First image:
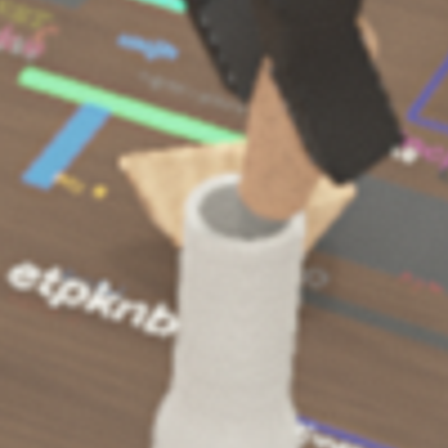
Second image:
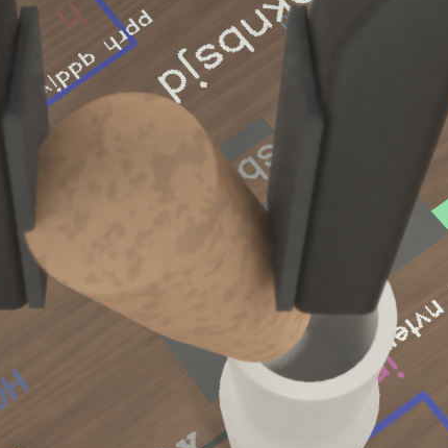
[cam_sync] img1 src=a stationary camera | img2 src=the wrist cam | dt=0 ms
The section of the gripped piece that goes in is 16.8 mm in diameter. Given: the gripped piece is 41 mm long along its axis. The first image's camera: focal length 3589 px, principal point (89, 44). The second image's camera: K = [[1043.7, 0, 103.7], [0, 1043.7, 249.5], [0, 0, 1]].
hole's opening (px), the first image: (245, 211)
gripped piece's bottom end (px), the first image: (273, 190)
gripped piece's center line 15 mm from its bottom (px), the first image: (291, 137)
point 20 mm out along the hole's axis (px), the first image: (253, 121)
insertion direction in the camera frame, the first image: [-0.04, 0.81, 0.58]
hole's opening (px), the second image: (307, 314)
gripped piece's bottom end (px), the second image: (256, 308)
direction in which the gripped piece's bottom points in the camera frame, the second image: [0.41, 0.29, 0.86]
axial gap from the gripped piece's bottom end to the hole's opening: 8.6 mm
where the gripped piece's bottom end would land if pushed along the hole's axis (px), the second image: (257, 326)
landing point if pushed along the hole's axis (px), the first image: (270, 228)

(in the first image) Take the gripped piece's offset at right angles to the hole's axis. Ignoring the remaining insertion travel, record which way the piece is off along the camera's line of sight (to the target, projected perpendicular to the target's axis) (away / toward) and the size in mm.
Toward, 4.4 mm

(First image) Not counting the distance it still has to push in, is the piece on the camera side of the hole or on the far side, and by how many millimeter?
On the camera side, 4.4 mm.

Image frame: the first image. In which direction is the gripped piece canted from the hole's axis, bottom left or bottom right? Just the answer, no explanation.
left

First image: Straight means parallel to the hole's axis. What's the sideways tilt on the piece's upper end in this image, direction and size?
Right, 9°

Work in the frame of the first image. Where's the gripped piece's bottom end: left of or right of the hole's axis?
right

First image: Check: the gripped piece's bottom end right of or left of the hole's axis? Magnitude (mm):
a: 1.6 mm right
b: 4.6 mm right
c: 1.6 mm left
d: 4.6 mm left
b

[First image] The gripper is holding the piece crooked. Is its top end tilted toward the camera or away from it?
toward

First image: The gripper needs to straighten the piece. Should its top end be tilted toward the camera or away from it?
away

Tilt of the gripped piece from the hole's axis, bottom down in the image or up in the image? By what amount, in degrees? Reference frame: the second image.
0 deg
